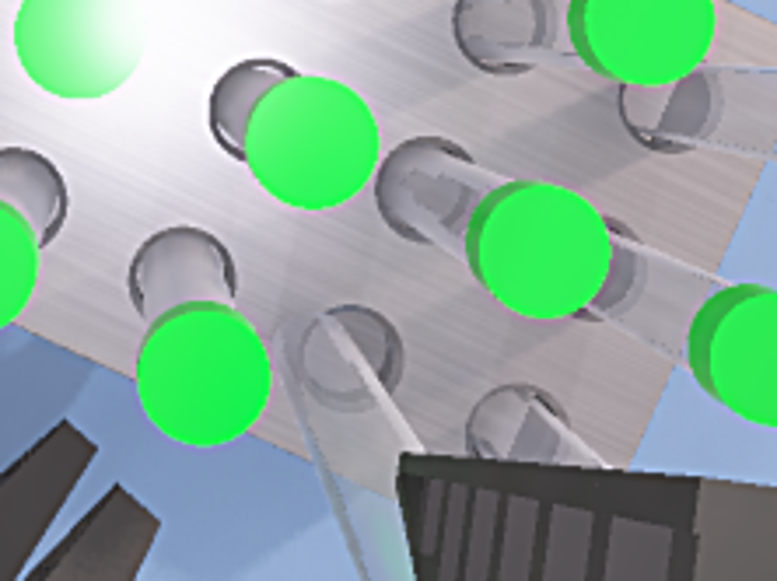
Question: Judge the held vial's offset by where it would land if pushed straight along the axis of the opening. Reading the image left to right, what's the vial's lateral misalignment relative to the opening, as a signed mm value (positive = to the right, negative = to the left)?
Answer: -7.1 mm

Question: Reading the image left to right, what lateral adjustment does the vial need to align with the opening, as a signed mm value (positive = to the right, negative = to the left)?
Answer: +7.1 mm

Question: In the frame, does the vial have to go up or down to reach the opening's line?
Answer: It has to go down in the frame.

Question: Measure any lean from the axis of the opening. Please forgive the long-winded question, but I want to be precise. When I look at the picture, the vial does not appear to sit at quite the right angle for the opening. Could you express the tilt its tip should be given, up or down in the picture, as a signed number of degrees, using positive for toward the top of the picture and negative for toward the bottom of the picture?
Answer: -2°

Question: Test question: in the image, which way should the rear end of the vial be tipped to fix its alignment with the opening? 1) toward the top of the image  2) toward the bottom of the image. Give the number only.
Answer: 1

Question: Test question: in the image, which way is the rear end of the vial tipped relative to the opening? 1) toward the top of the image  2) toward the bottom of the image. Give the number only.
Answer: 2
